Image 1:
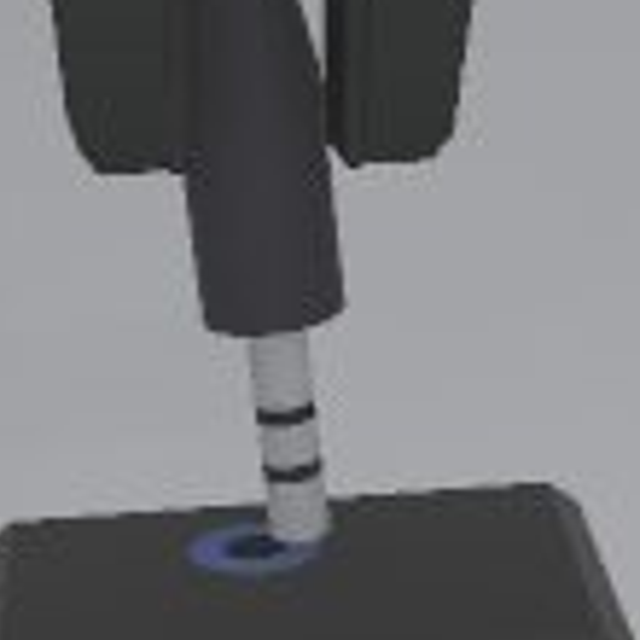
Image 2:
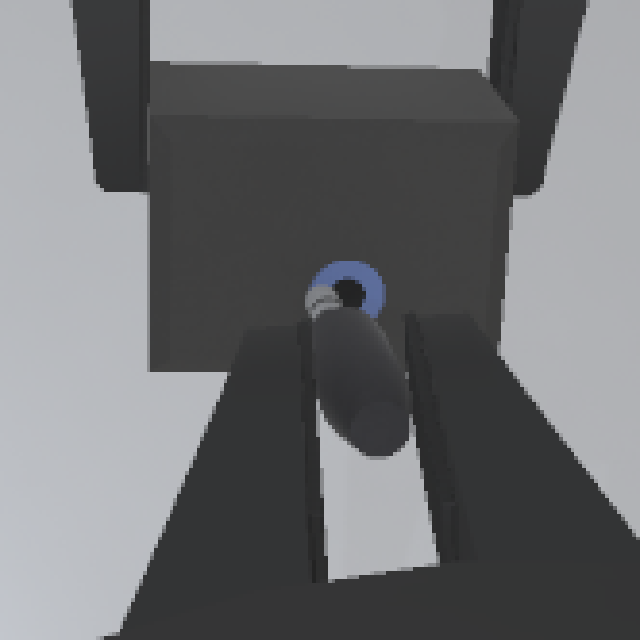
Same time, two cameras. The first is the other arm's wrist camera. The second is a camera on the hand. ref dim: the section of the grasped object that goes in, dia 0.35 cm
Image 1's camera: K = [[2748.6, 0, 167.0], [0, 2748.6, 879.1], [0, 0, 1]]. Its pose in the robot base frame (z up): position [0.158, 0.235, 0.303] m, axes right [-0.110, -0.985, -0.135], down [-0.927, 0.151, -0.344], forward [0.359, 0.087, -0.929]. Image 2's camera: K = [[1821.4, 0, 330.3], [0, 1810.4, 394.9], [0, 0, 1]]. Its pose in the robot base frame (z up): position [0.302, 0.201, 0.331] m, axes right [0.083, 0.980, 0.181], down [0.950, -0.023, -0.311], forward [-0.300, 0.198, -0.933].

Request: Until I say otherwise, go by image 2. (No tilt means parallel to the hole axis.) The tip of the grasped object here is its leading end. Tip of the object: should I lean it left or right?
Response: Right.

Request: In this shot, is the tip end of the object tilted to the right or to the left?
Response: It's tilted to the left.

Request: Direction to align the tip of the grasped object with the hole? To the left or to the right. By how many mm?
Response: 2.8 mm right

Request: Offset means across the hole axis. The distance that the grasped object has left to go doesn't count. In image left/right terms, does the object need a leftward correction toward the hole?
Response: No
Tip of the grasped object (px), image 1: x=301, y=538
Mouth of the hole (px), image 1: x=255, y=547
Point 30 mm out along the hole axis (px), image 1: x=222, y=34
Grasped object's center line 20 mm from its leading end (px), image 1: x=261, y=209
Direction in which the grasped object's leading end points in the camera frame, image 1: [0.14, 0.87, 0.48]
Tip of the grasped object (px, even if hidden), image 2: x=320, y=299
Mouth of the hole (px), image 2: x=347, y=295
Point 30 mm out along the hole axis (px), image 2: x=380, y=408
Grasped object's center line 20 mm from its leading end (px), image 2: x=352, y=368
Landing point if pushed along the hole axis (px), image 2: x=320, y=298
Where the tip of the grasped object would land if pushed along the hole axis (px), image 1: x=301, y=541

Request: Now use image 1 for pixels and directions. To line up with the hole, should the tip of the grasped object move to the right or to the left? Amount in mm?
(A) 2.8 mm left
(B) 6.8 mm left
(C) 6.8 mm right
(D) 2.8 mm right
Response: A

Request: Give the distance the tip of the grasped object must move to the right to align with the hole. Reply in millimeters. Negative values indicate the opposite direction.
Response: -2.8
